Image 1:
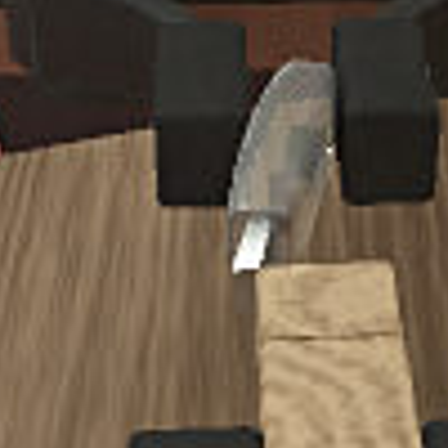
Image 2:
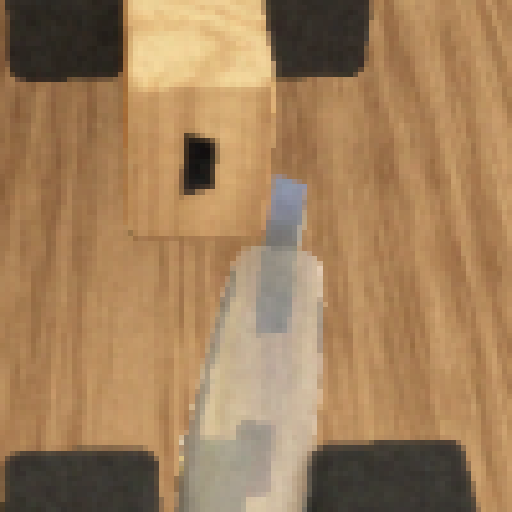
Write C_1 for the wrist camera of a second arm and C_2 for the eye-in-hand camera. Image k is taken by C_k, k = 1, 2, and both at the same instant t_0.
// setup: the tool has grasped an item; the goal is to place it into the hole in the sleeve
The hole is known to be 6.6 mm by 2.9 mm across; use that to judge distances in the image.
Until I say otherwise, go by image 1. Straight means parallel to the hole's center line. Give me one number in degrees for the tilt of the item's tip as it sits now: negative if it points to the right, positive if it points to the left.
+10°

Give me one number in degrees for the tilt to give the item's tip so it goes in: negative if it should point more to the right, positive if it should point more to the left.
-10°

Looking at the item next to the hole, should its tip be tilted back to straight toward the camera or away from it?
Its tip should be tilted back away from the camera.

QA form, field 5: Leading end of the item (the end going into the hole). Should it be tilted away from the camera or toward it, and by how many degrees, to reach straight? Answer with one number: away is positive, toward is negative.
8°

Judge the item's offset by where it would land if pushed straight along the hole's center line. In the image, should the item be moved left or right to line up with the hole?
Right

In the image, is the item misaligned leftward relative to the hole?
Yes
